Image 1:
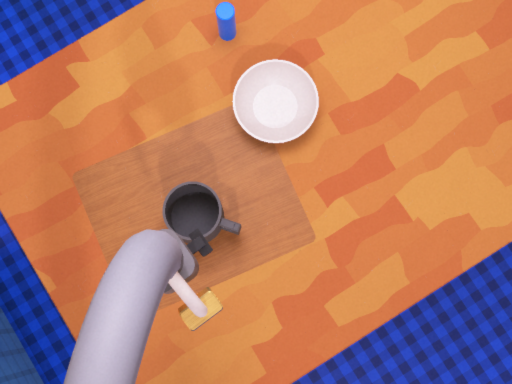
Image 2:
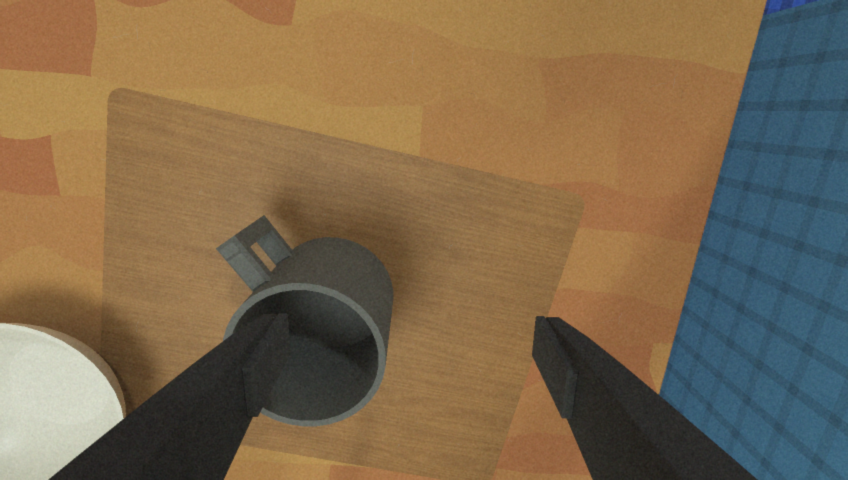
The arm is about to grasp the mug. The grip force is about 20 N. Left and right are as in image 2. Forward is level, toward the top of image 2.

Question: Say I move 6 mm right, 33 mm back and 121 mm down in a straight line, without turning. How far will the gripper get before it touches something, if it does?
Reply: About 94 mm
